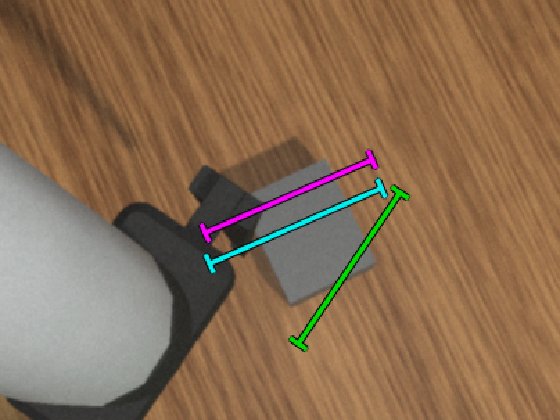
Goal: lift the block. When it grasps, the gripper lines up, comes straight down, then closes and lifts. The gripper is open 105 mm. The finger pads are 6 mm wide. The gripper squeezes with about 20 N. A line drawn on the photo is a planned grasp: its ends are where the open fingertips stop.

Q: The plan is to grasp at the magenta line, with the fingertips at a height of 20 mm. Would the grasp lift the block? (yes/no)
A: yes
